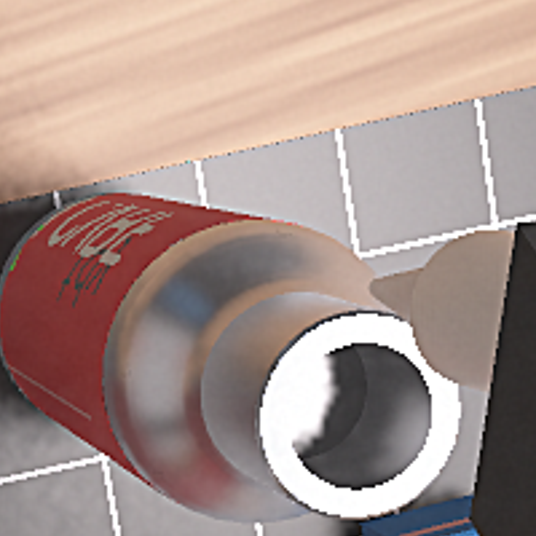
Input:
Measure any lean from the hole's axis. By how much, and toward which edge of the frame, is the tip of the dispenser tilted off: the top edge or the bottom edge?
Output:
2° toward the bottom edge
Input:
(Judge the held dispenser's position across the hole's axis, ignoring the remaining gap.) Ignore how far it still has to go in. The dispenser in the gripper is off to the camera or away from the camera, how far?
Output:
To the camera, 7.6 mm.
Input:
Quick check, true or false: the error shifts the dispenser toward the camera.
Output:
True
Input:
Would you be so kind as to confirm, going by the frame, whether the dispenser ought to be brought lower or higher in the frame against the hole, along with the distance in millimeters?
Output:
Lower, 10.8 mm
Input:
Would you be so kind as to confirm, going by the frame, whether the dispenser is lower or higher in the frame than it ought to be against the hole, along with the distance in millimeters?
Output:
Higher, 10.8 mm
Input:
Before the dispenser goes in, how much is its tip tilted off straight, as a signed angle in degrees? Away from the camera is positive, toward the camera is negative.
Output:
-5°
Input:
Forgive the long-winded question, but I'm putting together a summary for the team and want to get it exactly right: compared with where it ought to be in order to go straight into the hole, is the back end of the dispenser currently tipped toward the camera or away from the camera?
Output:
Away
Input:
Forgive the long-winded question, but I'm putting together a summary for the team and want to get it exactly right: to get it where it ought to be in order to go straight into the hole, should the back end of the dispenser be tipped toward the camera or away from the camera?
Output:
Toward
